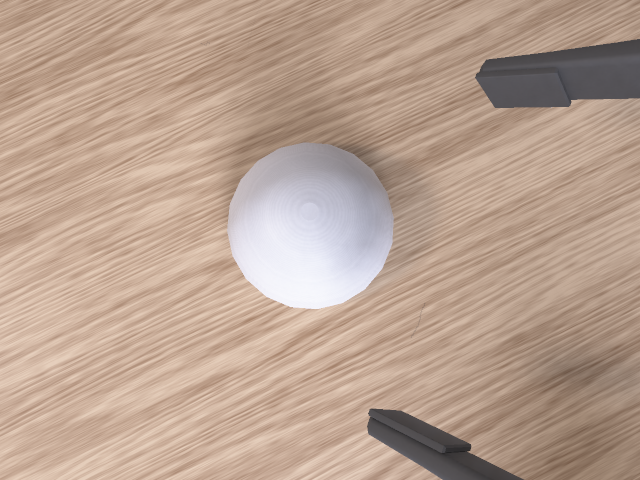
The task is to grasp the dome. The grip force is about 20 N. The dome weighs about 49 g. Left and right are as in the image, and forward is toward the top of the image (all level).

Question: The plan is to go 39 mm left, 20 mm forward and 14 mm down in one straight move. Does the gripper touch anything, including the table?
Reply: No
